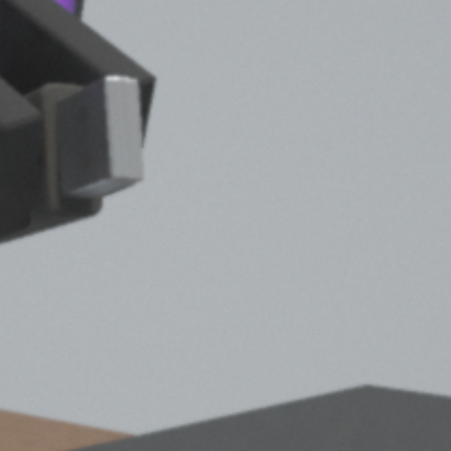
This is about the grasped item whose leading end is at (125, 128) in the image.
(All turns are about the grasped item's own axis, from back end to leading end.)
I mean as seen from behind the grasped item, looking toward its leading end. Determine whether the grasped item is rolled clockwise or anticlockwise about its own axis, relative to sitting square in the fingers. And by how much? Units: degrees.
Anticlockwise, 20°

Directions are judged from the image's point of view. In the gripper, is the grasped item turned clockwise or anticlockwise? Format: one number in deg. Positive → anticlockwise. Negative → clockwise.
-20

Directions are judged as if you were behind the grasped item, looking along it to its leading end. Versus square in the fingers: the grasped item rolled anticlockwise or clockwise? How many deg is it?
Anticlockwise, 20°

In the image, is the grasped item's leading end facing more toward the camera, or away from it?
Toward
